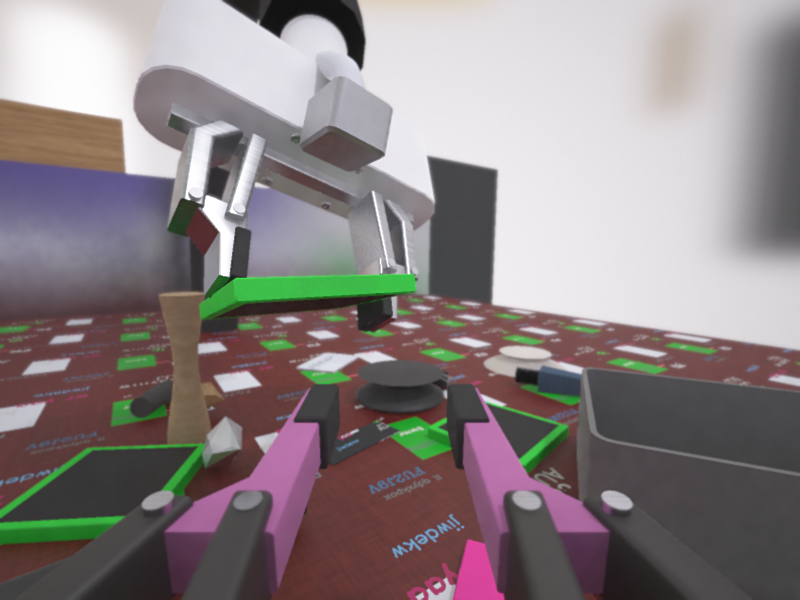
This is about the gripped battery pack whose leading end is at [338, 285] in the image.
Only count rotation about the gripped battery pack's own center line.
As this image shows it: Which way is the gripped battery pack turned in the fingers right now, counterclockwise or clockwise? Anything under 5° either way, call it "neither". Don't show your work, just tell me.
counterclockwise

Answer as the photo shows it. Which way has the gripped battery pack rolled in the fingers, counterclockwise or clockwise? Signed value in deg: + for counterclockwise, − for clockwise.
15.9

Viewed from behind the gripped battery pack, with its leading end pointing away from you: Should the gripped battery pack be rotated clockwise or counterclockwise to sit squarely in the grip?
counterclockwise

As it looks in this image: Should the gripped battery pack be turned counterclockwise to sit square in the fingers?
no
